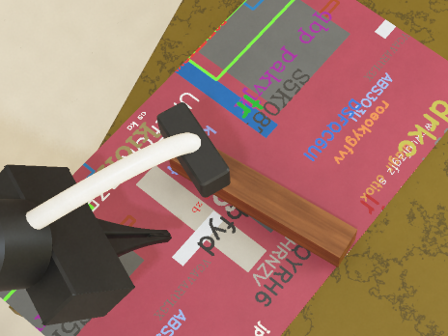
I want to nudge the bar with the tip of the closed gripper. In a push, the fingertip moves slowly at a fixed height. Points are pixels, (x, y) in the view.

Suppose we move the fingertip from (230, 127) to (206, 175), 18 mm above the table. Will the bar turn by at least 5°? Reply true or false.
true
